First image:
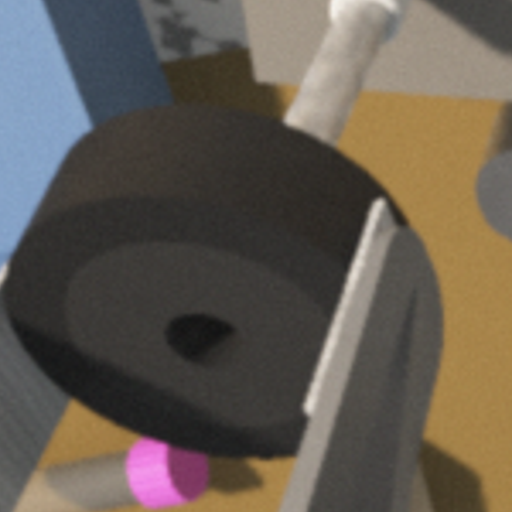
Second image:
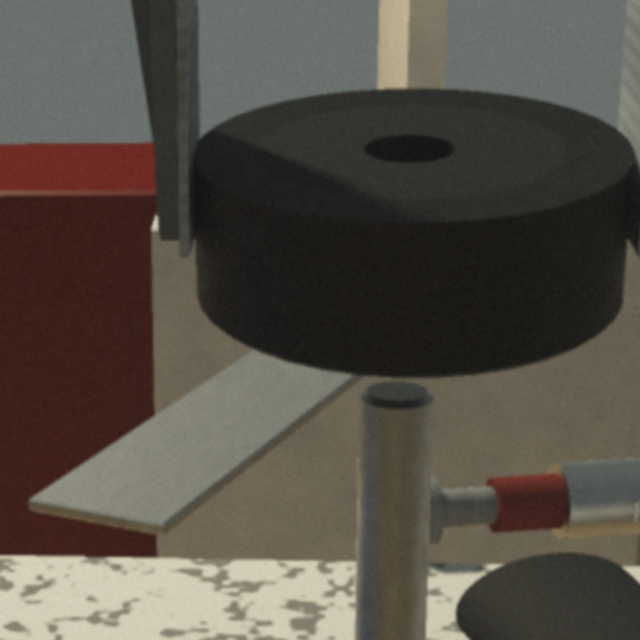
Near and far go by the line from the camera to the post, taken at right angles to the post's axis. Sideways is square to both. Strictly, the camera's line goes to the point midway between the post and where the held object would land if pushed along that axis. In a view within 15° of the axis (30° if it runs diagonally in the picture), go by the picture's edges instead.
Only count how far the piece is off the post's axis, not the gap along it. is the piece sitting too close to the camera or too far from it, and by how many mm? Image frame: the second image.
too far from the camera, 3.7 mm
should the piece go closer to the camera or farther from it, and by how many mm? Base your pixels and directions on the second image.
closer to the camera, 3.7 mm
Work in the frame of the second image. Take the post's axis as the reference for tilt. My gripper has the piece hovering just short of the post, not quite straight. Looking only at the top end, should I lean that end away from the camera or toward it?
Away from the camera.
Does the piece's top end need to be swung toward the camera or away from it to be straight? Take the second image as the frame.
The top end needs to be swung away from the camera.
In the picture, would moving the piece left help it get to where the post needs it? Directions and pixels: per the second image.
Yes
